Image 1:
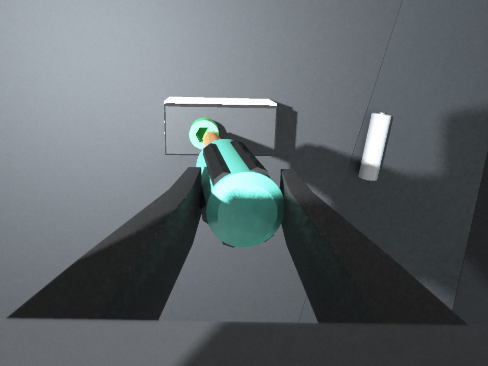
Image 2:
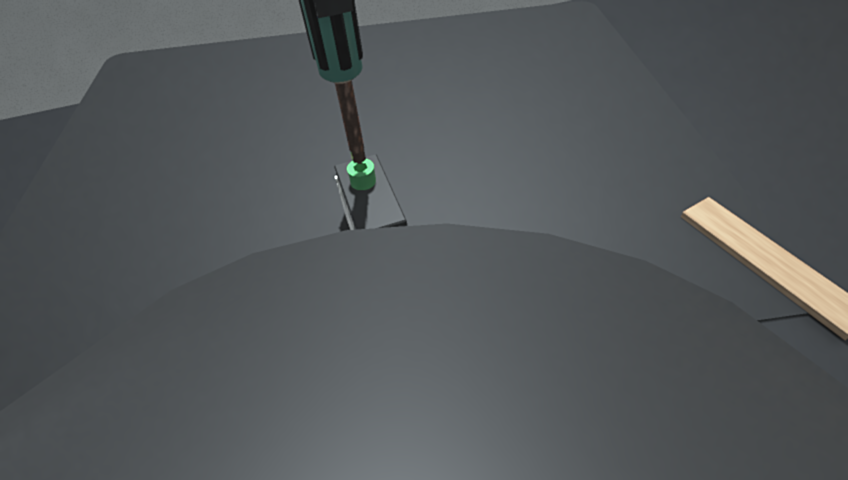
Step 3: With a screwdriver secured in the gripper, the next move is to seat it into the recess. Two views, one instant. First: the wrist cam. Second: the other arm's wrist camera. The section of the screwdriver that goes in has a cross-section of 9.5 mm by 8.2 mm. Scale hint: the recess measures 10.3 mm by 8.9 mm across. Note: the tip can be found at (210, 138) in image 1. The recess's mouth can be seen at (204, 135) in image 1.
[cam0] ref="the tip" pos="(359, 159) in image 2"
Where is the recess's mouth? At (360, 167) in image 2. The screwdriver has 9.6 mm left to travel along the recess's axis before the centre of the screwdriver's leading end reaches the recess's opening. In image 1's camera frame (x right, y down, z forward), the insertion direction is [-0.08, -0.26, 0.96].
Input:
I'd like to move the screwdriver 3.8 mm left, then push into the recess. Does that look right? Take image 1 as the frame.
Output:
No. Tilt the screwdriver's back end 5° left, pivoting on its tip. Then make that move, and slide it straight in.
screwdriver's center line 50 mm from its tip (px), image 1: (219, 157)
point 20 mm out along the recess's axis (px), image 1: (203, 141)
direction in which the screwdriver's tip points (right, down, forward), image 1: [-0.16, -0.27, 0.95]
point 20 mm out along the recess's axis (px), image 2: (355, 143)
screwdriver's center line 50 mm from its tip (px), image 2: (346, 95)
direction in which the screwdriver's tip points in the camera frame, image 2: [0.03, 0.59, 0.81]
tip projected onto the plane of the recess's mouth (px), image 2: (361, 170)
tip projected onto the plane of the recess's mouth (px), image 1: (210, 135)
